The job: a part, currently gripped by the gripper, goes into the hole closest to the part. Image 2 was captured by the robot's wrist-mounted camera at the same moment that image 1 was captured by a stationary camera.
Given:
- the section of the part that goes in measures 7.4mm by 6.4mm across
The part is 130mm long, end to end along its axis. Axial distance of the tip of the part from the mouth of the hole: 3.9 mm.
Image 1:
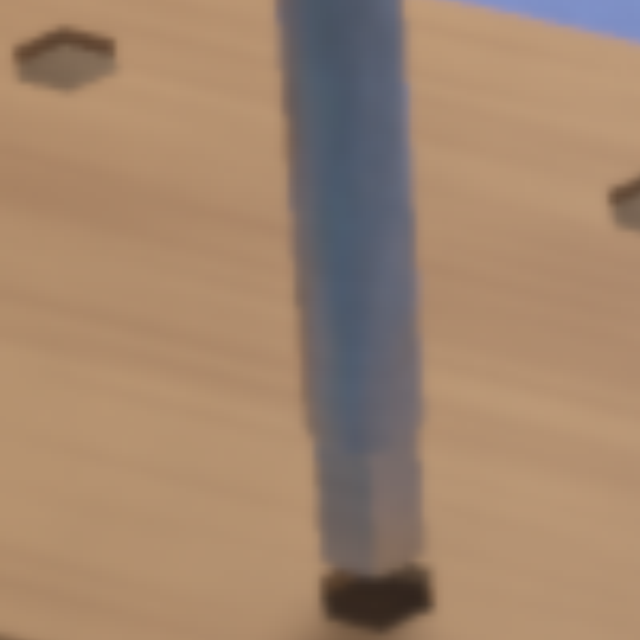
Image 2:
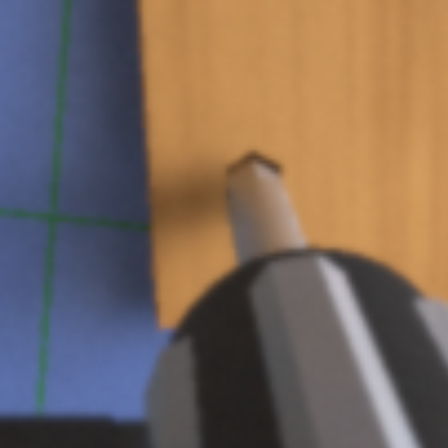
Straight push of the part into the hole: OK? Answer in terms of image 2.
Yes. It's lined up and straight, so slide it straight in.
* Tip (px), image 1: (371, 546)
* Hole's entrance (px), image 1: (377, 592)
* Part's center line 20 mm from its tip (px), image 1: (356, 284)
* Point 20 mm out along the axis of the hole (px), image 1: (360, 336)
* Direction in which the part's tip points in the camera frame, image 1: [0.03, 0.74, 0.67]
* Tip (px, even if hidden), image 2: (253, 190)
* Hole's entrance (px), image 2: (254, 183)
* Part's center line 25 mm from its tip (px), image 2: (268, 243)
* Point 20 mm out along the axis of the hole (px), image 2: (264, 222)
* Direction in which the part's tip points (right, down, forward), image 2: [-0.14, -0.37, 0.92]
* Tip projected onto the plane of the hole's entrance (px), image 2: (251, 183)
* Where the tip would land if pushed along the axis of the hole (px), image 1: (375, 595)
